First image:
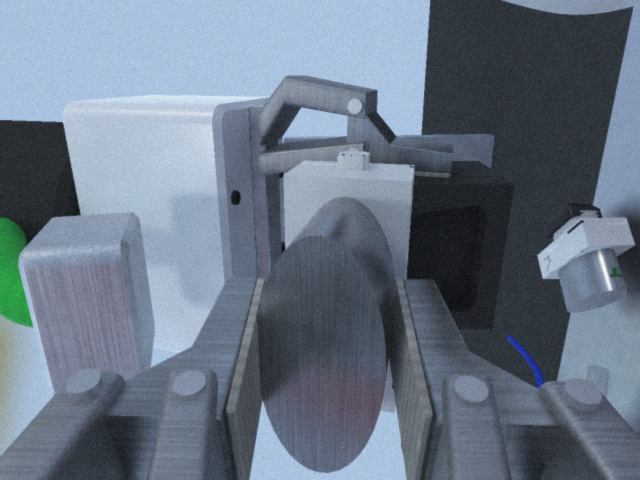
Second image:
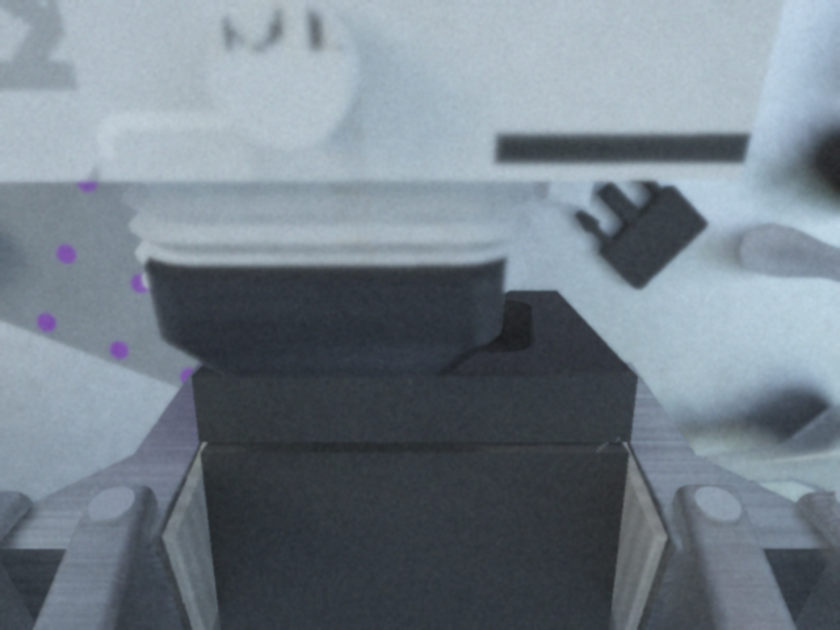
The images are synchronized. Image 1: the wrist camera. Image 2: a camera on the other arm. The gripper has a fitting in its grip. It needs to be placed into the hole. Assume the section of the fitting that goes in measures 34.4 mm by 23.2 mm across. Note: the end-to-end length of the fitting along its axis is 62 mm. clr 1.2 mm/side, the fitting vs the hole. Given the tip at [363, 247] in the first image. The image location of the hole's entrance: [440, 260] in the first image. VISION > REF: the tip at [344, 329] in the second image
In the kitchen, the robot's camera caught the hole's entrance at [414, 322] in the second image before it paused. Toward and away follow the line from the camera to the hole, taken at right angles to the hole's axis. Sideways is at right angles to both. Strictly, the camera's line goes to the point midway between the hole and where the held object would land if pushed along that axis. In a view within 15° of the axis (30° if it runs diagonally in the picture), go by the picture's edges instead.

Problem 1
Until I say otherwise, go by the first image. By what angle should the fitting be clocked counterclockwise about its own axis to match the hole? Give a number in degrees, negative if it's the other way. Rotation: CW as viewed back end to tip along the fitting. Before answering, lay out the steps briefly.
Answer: Across its tip, its midline runs from [335, 244] to [393, 249]
Matched to the hole, that would run from [335, 244] to [393, 249]
So it's rolled about 0°
So: 0

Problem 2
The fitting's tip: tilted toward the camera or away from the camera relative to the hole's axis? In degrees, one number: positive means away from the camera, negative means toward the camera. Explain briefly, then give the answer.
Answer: Tip at [363, 247]
50 mm back along its center line: [331, 332]
If it were straight, that would be at [379, 335]
The difference has a component of 17.1 px toward the camera
At about 4.36 px/mm, that's 17.1 / 4.36 = 3.9 mm
Its back end leans asin(3.9 / 50) = 4° that way, so its tip points away from the camera
So: 4

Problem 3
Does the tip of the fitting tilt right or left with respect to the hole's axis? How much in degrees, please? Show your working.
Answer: Tip at [363, 247]
50 mm back along its center line: [331, 332]
If it were straight, that would be at [379, 335]
The difference has a component of 43.3 px left
At about 4.88 px/mm, that's 43.3 / 4.88 = 8.9 mm
Its back end leans asin(8.9 / 50) = 10° that way, so its tip points right
So: right, 10°

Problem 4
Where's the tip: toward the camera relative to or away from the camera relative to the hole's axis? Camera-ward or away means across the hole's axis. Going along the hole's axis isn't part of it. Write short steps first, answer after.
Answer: The first image: tip at [363, 247], hole at [440, 260]
The second image: tip at [344, 329], hole at [414, 322]
Let g be the gap along the axis, d the offset away from the first image's camera, and s the offset to the right in the first image
s ≈ -20.5 mm
In the first image it looks -14.4 mm out along the axis: 0.44 g + 0.89 d + 0.14 s = -14.4
In the second image it looks -0.8 mm out along the axis: 0.96 g + 0.11 d + 0.27 s = -0.8
Solving: g = 6.8 mm, d = -16.3 mm
So: toward

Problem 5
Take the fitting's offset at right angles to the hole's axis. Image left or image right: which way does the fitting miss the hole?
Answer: Image left
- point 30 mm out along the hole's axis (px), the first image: [466, 305]
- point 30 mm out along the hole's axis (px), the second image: [414, 102]
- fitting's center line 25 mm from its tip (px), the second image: [326, 62]
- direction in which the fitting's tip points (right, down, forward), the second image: [0.00, 0.88, 0.47]
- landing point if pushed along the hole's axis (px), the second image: [346, 392]
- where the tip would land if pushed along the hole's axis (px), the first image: [362, 239]

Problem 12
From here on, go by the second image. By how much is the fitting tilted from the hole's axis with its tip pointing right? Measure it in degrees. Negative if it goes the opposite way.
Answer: 1

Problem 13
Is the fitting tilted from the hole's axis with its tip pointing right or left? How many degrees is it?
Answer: right, 1°
